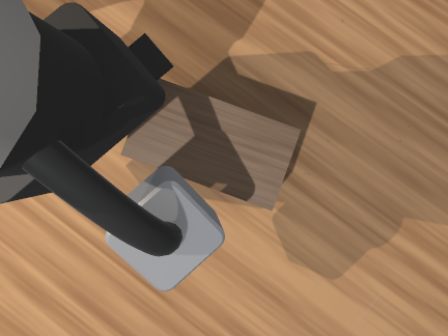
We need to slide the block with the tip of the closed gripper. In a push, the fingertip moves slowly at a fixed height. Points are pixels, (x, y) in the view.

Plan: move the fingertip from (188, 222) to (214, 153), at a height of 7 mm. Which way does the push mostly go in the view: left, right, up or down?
up

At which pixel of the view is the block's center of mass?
(215, 142)

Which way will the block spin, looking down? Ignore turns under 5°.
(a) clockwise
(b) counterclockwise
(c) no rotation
c
